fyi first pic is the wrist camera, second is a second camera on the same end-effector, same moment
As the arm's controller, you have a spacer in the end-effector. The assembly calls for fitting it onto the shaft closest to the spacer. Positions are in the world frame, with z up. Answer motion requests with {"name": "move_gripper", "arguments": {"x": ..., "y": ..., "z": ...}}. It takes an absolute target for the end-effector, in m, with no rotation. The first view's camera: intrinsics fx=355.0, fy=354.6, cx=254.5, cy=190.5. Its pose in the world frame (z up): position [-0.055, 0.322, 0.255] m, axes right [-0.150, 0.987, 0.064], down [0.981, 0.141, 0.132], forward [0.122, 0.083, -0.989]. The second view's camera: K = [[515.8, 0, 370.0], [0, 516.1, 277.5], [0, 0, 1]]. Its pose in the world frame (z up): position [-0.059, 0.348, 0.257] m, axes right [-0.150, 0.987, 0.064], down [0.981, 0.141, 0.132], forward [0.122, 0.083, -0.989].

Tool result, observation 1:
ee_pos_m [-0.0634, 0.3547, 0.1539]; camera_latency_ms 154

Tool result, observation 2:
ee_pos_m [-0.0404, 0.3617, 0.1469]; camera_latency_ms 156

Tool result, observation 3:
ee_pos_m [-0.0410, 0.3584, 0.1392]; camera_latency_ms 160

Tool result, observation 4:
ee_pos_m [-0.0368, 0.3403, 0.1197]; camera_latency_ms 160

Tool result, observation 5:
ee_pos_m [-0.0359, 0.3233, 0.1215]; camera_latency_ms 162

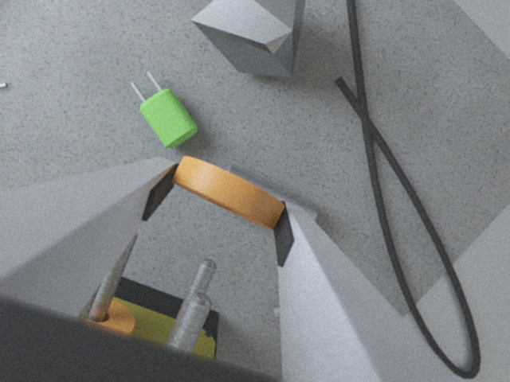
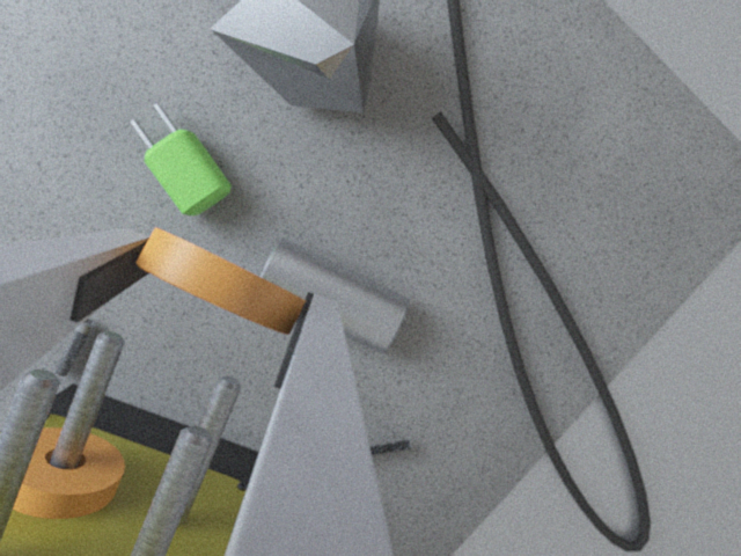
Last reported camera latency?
162 ms
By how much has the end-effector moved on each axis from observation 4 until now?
[0.0009, -0.0170, 0.0018]
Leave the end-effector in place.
{"name": "move_gripper", "arguments": {"x": -0.0359, "y": 0.3233, "z": 0.1215}}
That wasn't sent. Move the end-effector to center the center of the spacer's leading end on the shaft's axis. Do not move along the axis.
{"name": "move_gripper", "arguments": {"x": -0.0340, "y": 0.3304, "z": 0.1115}}
